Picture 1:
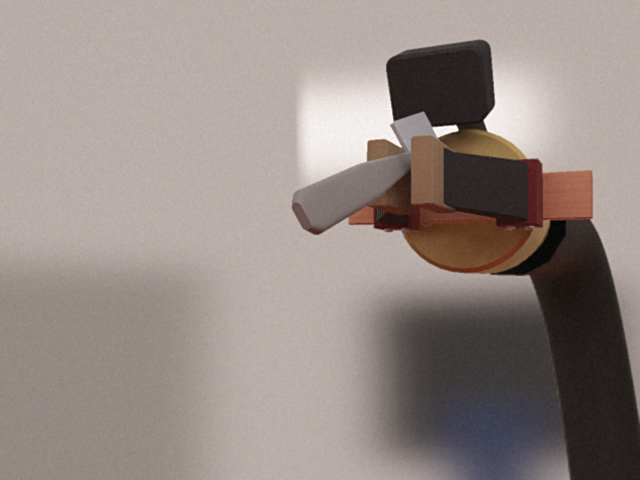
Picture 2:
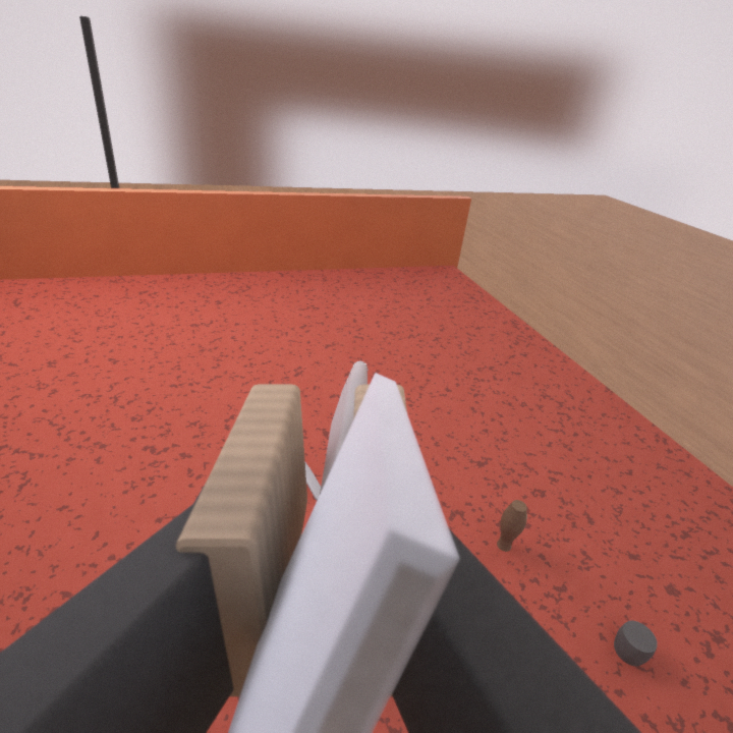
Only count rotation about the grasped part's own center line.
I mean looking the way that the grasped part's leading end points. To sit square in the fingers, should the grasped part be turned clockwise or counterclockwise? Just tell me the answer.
Counterclockwise
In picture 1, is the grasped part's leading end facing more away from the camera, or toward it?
Toward
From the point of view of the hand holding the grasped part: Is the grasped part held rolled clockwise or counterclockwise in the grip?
Clockwise
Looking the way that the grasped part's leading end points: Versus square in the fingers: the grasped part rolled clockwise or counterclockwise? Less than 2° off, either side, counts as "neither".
Clockwise
